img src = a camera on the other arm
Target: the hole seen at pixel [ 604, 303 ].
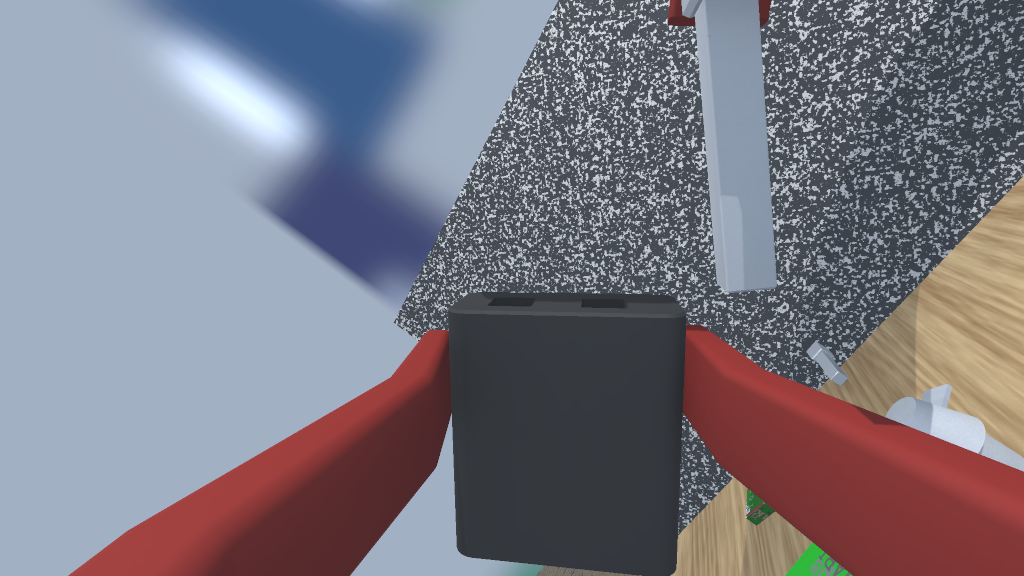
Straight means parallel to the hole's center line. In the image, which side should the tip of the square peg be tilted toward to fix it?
Left
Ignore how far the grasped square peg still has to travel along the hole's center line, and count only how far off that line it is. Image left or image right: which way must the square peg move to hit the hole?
Image left
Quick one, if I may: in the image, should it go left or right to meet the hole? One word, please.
left
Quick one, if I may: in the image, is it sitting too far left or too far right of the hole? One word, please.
right
